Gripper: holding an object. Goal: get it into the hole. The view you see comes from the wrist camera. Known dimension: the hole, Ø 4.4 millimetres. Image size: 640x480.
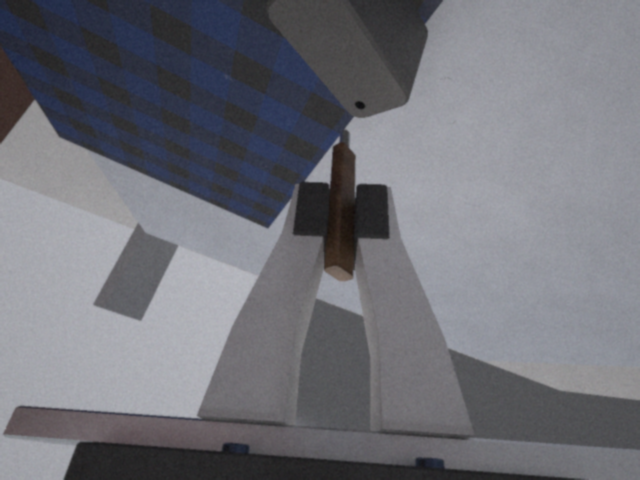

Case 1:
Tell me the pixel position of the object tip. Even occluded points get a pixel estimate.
(345, 132)
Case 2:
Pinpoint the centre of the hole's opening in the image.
(360, 105)
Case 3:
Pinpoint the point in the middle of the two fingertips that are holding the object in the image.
(342, 203)
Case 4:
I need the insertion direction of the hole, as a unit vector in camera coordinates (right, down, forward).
[0.31, -0.89, 0.34]
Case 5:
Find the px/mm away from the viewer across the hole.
1.8
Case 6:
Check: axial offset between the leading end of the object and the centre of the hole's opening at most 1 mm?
no
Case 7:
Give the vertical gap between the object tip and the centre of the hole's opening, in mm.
20.7
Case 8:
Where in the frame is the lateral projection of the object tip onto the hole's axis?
(345, 147)
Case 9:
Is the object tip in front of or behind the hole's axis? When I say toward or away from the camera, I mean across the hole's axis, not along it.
in front
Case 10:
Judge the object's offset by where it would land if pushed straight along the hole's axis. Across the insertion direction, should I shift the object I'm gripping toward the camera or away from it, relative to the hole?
I should shift it away from the camera.
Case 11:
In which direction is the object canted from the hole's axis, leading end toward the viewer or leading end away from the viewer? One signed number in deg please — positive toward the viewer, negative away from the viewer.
-14.3
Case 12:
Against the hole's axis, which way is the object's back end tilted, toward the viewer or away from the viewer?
toward
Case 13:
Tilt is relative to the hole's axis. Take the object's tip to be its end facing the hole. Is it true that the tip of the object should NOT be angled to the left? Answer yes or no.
yes
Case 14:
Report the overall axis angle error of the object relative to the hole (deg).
18.4
